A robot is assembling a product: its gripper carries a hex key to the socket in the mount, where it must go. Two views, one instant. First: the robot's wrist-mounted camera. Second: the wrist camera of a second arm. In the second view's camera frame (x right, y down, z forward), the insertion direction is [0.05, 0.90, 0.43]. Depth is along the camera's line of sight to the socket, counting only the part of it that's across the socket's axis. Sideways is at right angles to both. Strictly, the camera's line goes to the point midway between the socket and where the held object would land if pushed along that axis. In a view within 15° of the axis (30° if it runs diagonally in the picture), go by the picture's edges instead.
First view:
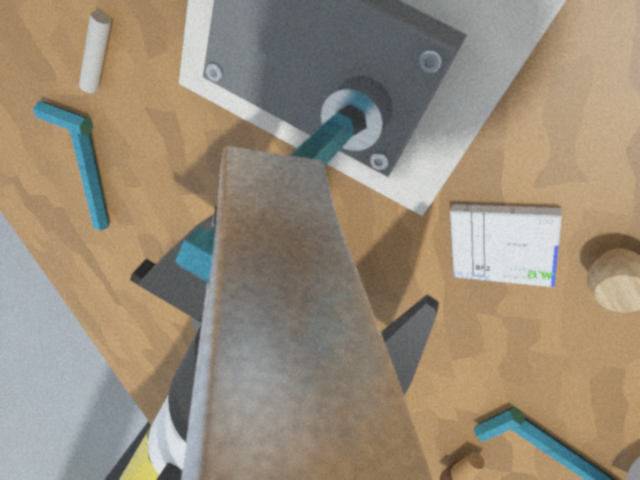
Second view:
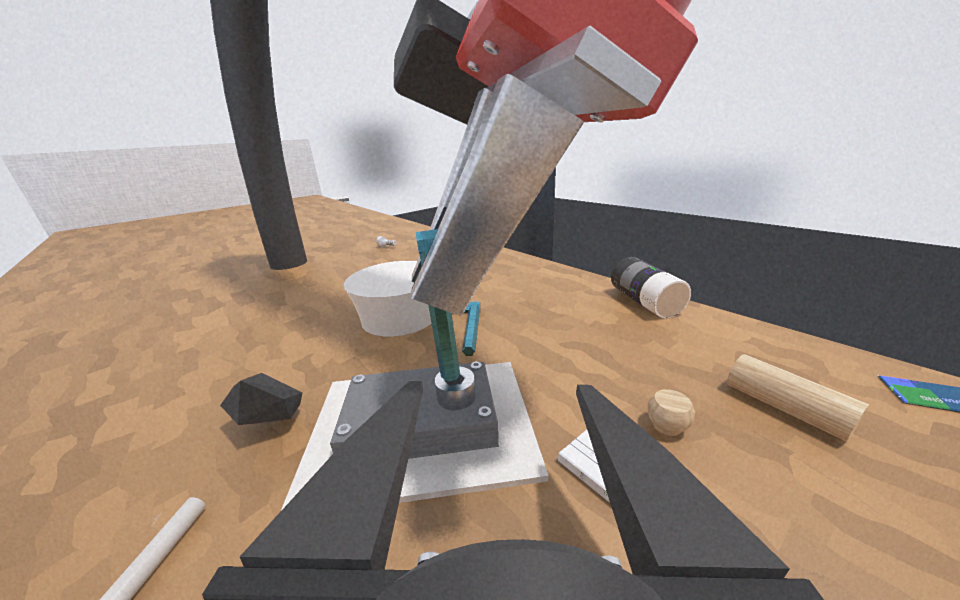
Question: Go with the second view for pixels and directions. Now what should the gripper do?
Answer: Tilt the hex key's back end 2° right, pivoting on its tip. Turn it 3° clockwise, as seen from its back end. Shift the hex key 1.8 mm right and 1.6 mm farther from the camera. Then guide it straight in.
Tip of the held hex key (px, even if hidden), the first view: [340, 126]
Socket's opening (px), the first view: [350, 121]
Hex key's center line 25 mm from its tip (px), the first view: [304, 163]
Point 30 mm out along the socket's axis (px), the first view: [312, 167]
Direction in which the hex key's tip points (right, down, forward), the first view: [0.42, -0.56, 0.71]
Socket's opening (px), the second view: [454, 378]
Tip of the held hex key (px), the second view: [450, 376]
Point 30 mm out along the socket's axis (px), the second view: [449, 326]
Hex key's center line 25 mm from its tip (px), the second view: [443, 333]
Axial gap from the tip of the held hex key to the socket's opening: 2.9 mm
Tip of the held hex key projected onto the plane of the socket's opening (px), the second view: [451, 380]
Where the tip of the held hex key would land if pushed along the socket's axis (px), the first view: [344, 122]

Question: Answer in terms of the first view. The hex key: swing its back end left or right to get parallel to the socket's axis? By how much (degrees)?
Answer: 2° right
